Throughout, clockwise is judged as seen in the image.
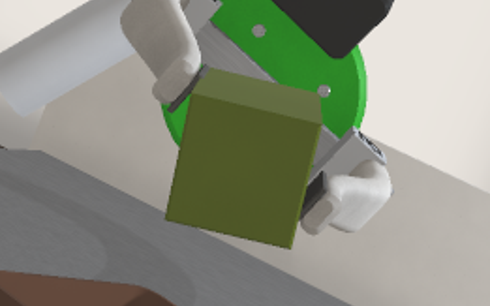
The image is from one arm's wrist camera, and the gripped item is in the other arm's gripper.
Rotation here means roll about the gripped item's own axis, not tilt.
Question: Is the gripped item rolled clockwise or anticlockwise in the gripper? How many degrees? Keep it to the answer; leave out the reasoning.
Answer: 29 degrees anticlockwise
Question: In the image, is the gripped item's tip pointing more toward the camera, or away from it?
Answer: toward
